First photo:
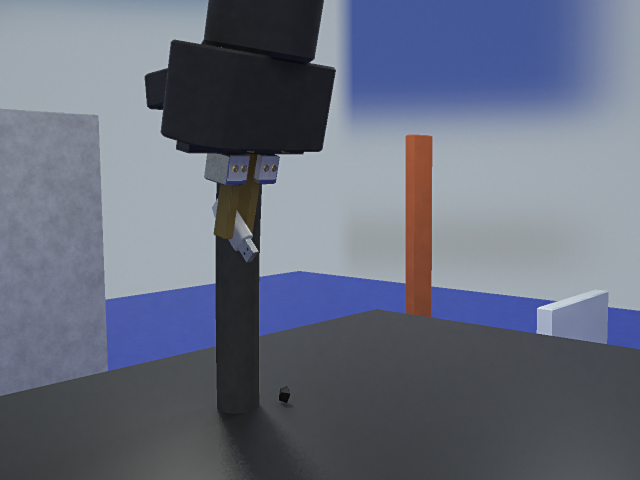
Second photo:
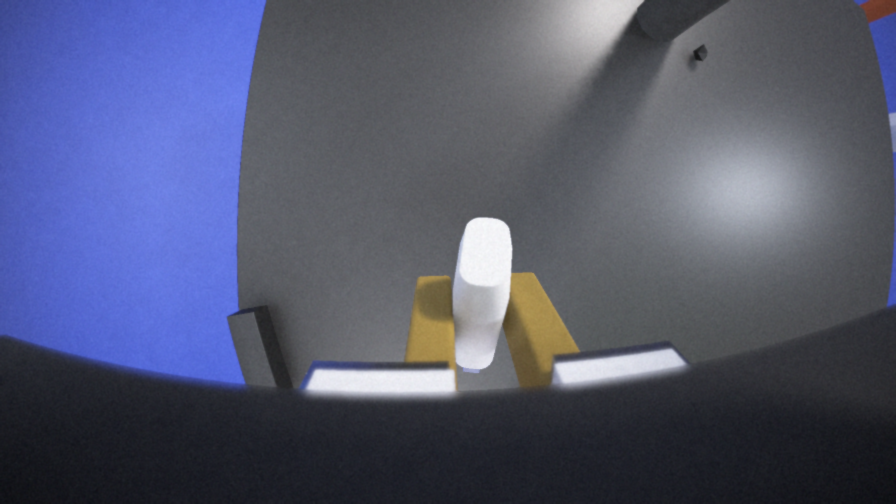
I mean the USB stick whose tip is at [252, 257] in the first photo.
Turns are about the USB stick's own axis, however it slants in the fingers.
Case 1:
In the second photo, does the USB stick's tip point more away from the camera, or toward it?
away
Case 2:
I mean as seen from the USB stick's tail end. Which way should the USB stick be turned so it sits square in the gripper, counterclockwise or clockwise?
counterclockwise
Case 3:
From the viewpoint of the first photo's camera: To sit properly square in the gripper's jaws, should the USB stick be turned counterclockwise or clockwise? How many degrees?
clockwise, 10°
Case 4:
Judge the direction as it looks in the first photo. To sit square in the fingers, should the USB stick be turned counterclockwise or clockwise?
clockwise
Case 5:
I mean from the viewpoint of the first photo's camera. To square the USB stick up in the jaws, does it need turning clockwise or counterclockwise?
clockwise
